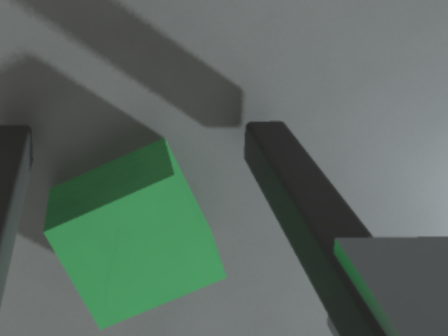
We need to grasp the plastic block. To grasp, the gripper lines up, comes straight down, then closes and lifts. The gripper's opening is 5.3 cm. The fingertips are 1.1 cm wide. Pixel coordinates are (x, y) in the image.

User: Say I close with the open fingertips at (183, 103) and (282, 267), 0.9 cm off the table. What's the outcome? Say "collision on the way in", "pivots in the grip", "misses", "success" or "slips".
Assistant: misses
